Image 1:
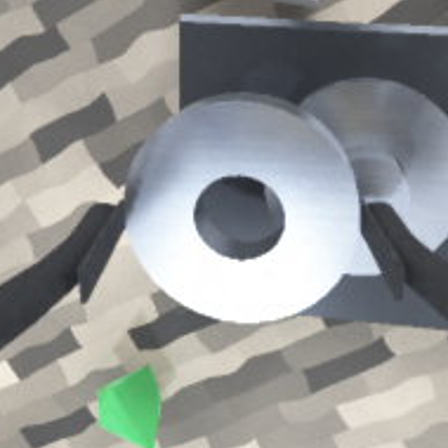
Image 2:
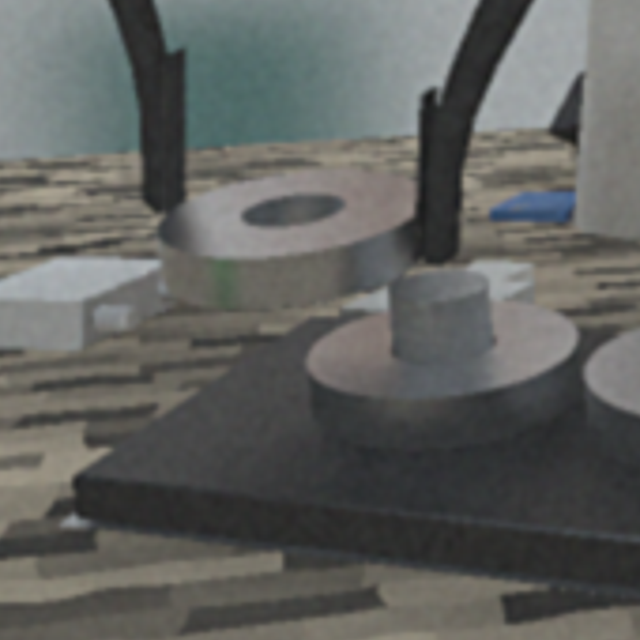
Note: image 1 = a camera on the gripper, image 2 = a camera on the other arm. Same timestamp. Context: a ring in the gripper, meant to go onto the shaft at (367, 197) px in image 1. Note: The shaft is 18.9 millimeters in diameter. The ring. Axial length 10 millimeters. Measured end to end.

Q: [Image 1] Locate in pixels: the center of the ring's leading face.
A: (245, 202)

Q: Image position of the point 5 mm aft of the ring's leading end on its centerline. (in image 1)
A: (242, 210)

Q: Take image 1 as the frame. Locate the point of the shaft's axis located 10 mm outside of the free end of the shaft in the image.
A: (371, 211)

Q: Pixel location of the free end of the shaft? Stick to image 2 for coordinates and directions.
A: (438, 285)

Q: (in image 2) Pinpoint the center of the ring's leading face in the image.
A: (299, 259)

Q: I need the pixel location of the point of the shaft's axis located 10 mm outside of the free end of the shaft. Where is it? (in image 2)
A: (433, 233)

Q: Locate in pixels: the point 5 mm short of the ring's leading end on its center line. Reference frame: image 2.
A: (296, 234)

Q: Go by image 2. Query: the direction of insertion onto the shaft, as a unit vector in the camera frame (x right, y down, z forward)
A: [0.07, 0.99, 0.15]

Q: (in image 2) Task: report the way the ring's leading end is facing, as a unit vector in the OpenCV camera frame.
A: [0.08, 0.98, 0.21]

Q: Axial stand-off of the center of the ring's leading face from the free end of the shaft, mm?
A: 5 mm

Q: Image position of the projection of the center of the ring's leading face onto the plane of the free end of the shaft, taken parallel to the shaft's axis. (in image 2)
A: (301, 282)

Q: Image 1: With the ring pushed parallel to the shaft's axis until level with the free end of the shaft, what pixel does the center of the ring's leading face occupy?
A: (248, 196)

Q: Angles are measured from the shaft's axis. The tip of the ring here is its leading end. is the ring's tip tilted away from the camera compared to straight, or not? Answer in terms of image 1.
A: no

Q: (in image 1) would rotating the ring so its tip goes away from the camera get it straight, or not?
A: yes

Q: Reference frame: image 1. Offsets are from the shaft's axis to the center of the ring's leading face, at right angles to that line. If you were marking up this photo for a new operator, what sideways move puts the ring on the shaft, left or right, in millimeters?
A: Right, 28 mm

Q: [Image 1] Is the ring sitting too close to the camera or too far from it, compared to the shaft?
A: Too far

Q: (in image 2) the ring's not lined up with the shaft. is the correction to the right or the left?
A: to the right

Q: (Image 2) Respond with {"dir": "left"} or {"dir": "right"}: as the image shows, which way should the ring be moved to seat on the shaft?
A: {"dir": "right"}
